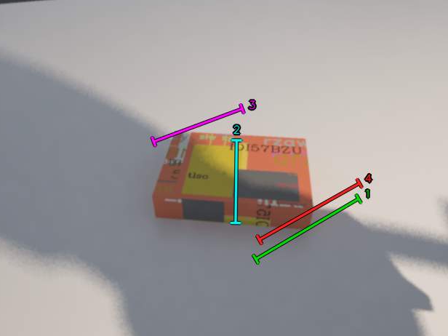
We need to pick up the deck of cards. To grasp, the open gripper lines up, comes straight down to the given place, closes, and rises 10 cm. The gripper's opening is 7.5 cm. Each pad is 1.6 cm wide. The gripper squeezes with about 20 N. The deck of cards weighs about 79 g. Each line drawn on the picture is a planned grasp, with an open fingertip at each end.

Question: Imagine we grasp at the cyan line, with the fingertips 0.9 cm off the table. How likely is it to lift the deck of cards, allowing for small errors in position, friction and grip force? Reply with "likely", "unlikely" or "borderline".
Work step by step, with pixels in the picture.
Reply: Open fingertips: [235, 222] and [236, 140]
Way in: clear.
The fingers overlap it by 0.9 cm from their tips.
Width at the pads: 6.3 cm
Once gripped, the pads press on it head-on.
Weight: about 79 g
Center of mass: [235, 175], 0.1 cm horizontally from the middle of where it's gripped
The pads can hold that.
Answer: likely
